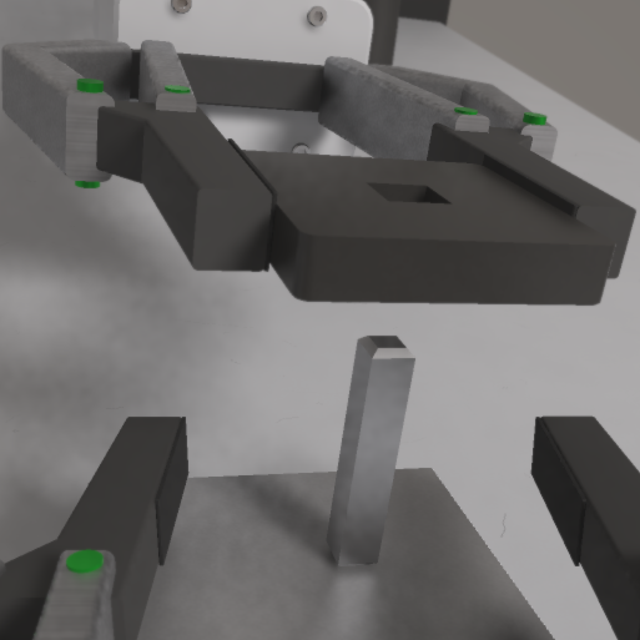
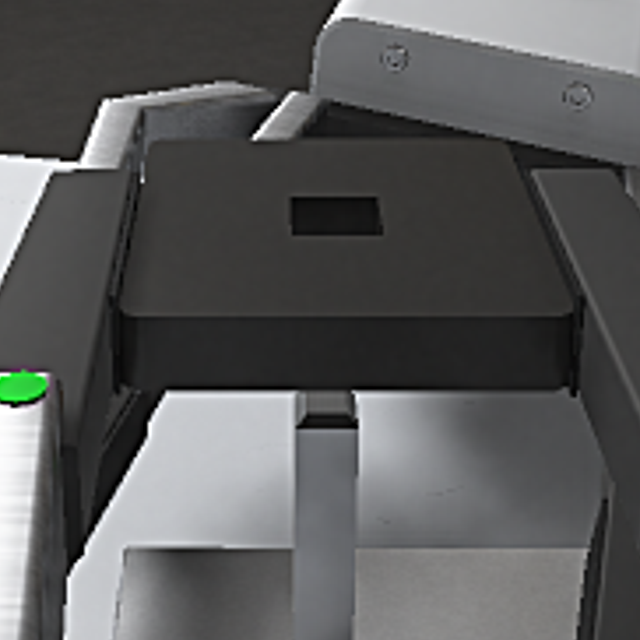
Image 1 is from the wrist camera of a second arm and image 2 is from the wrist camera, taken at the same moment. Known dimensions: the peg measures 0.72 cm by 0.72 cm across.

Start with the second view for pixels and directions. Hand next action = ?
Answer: It's lined up and straight, so guide it straight on.
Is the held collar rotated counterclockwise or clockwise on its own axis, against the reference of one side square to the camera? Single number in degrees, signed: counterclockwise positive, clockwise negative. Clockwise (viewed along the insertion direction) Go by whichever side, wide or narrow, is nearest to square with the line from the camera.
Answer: 3.2
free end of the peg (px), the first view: x=387, y=341
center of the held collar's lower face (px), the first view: x=398, y=249
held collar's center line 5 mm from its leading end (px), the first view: x=404, y=217
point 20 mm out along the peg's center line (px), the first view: x=408, y=218
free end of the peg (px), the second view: x=326, y=402
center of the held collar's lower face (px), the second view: x=334, y=285
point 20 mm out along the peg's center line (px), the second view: x=328, y=247
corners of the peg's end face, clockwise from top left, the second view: x=304, y=390, x=345, y=390, x=348, y=413, x=306, y=413
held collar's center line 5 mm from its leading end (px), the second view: x=335, y=245
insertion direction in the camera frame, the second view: [0.01, 0.94, 0.34]
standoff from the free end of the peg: 15.2 mm
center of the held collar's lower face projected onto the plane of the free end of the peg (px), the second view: x=332, y=401
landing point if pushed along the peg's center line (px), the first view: x=383, y=341
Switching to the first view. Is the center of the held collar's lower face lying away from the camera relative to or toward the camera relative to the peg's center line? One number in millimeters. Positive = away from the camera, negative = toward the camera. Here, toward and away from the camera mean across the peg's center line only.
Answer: -0.3
